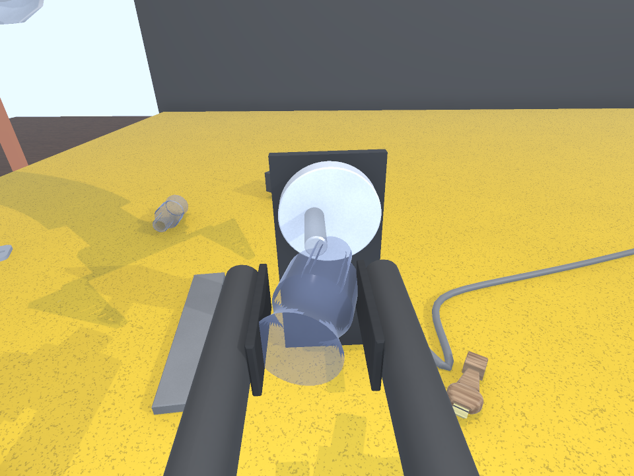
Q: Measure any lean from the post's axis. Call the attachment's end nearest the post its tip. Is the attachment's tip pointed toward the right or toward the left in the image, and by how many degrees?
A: Toward the right, 14.4°
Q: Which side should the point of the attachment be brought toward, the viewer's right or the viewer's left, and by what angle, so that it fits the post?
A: The viewer's left, 14.4°
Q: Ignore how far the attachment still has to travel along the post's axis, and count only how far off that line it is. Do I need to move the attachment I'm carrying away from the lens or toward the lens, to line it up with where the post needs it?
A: I need to move it away from the lens.
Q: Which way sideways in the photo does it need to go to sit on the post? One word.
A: left
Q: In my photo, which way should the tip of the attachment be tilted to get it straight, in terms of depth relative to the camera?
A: Toward the camera
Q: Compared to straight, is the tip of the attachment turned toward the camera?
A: No
